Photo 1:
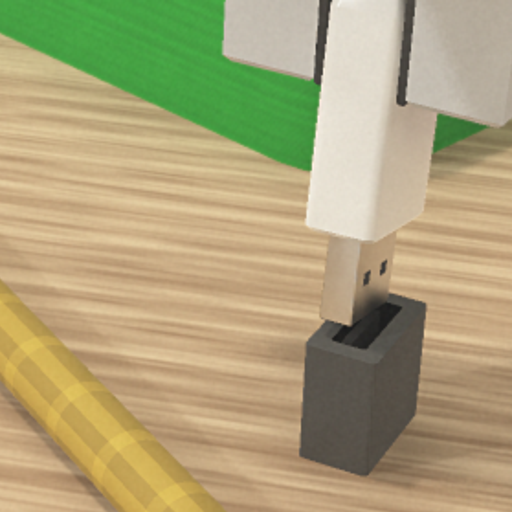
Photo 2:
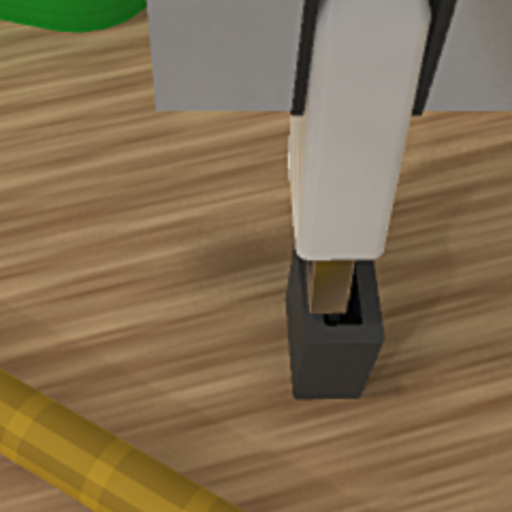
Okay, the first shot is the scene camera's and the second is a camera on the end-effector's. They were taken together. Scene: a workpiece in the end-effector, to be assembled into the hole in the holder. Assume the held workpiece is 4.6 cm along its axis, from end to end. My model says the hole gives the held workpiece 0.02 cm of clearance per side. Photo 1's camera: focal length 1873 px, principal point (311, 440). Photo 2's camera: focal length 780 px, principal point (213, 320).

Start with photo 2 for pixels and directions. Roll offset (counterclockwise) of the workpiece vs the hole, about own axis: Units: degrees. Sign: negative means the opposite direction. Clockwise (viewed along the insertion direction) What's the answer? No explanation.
-1

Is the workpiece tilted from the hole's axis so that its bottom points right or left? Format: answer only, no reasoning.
right

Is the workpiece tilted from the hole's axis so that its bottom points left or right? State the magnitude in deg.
4° right

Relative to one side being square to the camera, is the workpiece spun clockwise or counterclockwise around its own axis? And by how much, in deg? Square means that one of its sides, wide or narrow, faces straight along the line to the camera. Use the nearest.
10° counterclockwise

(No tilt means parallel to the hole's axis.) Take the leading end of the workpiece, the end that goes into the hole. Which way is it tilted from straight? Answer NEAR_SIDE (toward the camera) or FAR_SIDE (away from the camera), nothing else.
NEAR_SIDE

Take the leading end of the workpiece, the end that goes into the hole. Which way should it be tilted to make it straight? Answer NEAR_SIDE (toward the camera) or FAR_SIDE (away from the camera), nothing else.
FAR_SIDE

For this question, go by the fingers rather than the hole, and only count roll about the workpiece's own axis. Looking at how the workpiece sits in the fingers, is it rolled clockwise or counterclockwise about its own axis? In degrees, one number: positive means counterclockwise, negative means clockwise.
0
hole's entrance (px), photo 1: (367, 323)
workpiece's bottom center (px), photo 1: (353, 310)
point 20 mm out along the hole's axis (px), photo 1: (379, 183)
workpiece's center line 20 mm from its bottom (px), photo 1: (373, 159)
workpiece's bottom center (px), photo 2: (323, 278)
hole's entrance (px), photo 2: (338, 283)
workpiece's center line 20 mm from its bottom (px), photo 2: (339, 151)
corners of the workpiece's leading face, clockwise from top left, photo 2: (302, 244), (336, 244), (346, 314), (309, 314)
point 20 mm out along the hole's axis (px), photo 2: (365, 183)
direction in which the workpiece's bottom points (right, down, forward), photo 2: [0.02, 0.64, 0.77]
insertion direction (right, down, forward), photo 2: [0.00, 0.48, 0.87]
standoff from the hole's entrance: 1 mm
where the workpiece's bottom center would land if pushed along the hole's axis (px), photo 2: (322, 283)
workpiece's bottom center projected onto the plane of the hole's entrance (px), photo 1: (352, 319)
